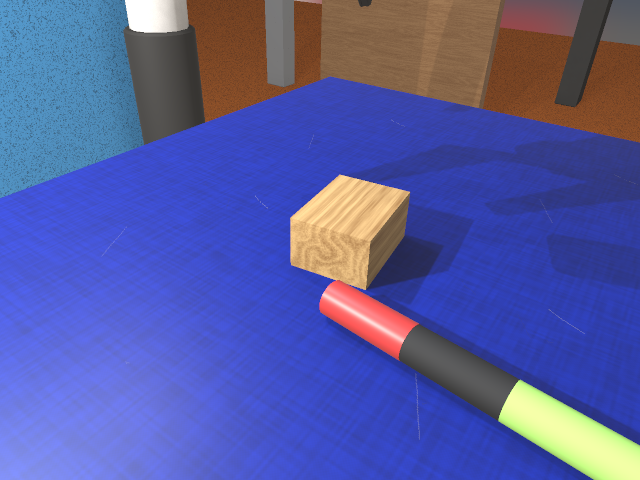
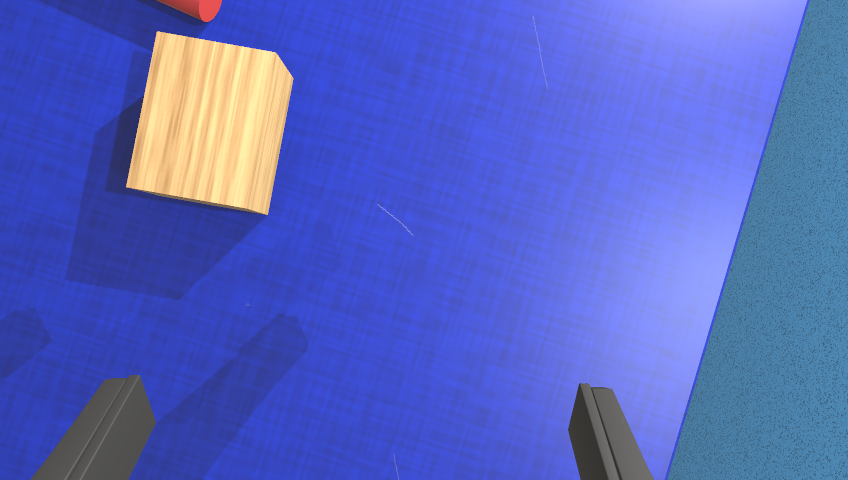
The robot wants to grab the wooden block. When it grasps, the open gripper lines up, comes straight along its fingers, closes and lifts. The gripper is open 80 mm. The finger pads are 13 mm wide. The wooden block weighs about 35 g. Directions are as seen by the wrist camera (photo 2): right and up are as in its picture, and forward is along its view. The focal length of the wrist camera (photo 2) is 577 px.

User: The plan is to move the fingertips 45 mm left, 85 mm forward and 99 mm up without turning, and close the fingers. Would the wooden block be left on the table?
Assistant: Yes.

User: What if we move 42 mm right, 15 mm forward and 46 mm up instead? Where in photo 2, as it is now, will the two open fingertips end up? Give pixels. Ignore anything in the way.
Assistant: [378, 164] and [748, 173]
